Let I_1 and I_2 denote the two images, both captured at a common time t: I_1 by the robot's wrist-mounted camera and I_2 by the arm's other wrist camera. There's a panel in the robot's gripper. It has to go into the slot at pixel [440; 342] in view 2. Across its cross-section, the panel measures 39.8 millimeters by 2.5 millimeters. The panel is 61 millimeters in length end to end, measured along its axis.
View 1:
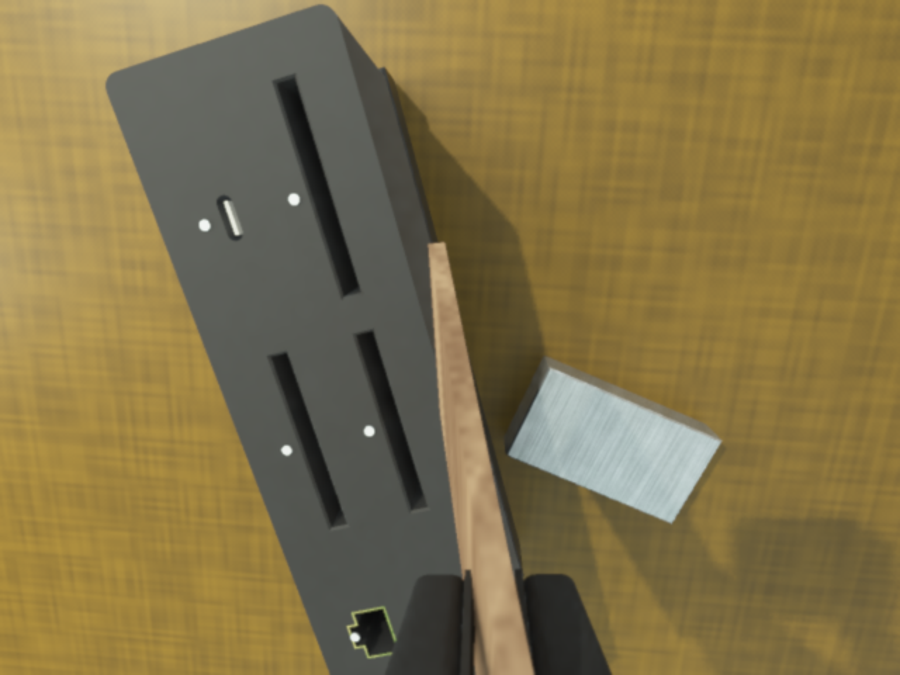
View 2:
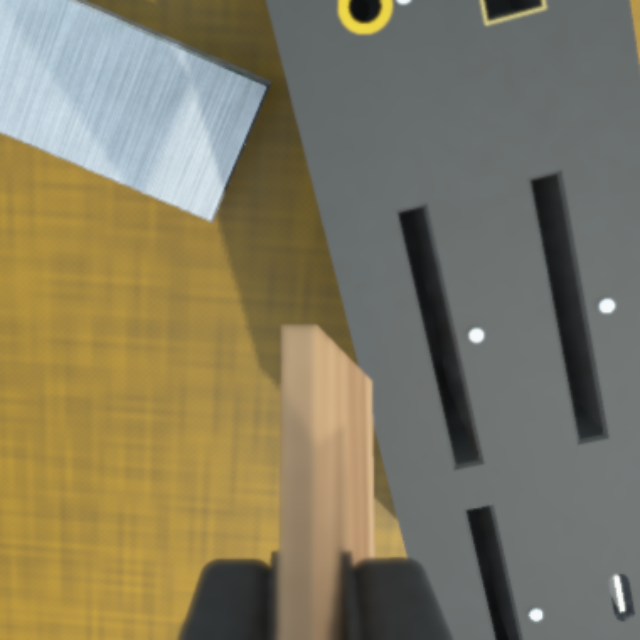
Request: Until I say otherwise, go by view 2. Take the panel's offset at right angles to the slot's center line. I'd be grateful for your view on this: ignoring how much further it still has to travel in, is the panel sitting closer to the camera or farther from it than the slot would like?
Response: farther

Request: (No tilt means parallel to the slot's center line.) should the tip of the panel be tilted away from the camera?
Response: no

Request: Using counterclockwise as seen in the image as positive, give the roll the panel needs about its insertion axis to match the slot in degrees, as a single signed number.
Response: 12

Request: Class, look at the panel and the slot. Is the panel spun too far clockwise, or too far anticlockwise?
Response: clockwise

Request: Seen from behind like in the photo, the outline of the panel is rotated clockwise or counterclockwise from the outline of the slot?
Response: clockwise

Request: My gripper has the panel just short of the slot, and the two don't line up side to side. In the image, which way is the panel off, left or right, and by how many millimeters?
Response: Left, 17.3 mm

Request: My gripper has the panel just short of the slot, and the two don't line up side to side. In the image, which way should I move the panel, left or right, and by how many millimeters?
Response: Right, 17.3 mm
